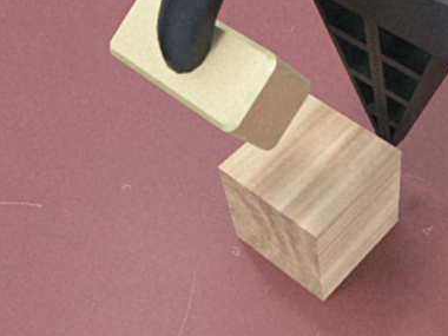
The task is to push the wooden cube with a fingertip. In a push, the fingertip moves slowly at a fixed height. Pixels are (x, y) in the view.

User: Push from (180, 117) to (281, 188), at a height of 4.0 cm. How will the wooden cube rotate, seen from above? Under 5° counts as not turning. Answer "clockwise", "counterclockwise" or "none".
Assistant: counterclockwise
